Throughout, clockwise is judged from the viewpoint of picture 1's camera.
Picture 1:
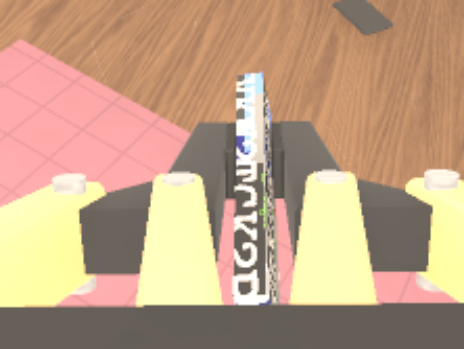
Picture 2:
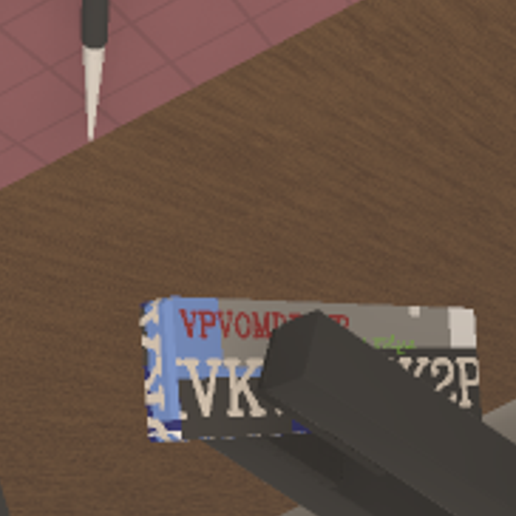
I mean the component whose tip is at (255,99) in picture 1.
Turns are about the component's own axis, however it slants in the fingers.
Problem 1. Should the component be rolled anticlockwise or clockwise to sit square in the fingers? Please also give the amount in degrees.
9 deg clockwise

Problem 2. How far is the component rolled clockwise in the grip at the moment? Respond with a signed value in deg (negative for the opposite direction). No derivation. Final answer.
-9
